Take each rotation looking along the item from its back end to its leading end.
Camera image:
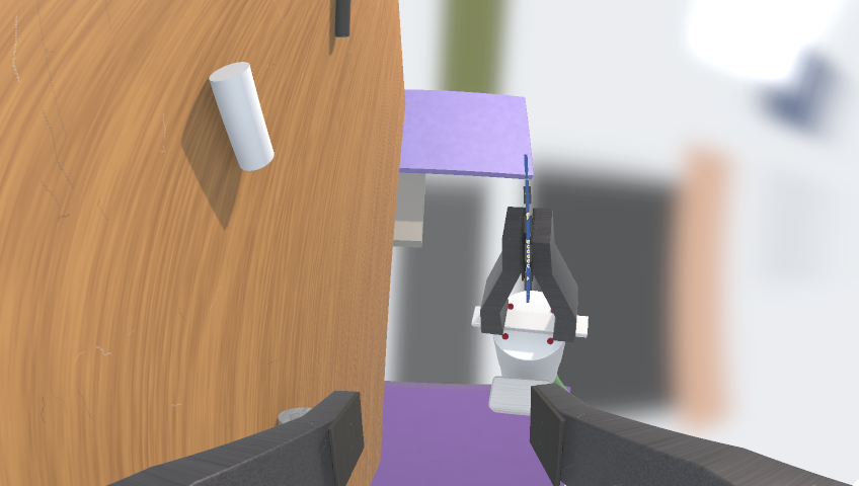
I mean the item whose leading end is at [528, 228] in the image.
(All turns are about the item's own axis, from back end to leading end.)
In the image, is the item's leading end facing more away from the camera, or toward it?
toward
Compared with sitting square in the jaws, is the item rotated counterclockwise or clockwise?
clockwise
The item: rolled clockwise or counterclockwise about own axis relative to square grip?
clockwise
